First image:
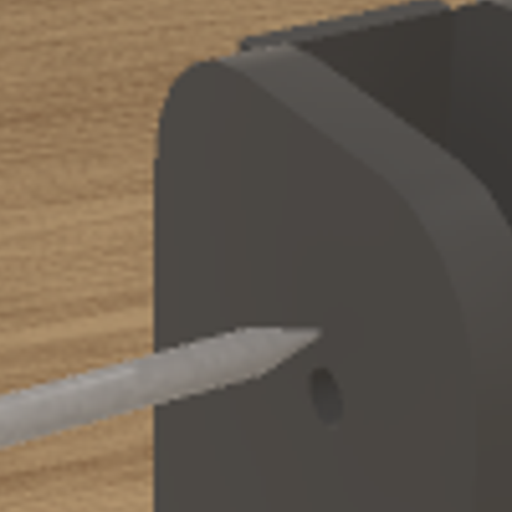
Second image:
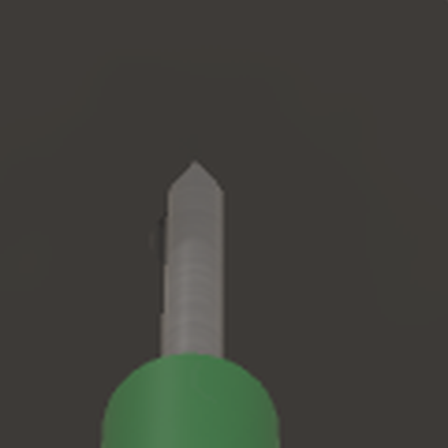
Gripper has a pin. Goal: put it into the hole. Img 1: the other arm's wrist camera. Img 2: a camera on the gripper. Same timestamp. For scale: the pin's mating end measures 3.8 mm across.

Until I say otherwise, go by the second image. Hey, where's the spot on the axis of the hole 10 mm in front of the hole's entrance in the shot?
[186, 300]
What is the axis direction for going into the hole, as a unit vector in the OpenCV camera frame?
[0.01, -0.55, 0.84]
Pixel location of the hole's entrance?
[186, 241]
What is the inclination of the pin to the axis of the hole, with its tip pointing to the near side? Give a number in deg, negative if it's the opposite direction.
+1
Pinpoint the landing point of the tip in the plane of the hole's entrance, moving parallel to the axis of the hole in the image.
[195, 159]
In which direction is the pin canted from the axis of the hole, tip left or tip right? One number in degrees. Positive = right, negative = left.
0
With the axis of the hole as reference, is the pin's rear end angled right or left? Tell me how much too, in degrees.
0 deg
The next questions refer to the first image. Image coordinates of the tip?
[318, 333]
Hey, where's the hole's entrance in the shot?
[325, 396]
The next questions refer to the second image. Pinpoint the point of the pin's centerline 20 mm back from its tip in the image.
[193, 289]
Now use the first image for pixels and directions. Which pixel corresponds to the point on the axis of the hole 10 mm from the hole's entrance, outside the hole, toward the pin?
[216, 427]
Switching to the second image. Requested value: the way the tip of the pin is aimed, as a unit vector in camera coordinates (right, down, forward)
[0.02, -0.56, 0.83]
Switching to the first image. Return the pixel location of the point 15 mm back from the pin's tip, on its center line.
[148, 380]
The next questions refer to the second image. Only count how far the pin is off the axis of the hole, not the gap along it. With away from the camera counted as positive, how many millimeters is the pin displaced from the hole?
-6.3 mm
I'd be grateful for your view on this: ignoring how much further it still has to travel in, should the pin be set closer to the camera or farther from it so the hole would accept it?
farther
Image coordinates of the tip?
[195, 166]
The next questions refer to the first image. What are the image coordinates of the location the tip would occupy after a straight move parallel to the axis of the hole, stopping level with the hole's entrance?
[331, 330]
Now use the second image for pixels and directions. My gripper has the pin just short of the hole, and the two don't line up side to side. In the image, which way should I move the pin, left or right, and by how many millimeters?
Left, 0.7 mm
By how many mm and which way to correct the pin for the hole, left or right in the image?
0.7 mm left
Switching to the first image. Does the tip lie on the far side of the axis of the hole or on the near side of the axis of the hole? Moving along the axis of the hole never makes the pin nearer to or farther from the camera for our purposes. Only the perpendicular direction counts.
Near side
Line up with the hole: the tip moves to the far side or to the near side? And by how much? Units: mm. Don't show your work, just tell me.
3.9 mm to the far side
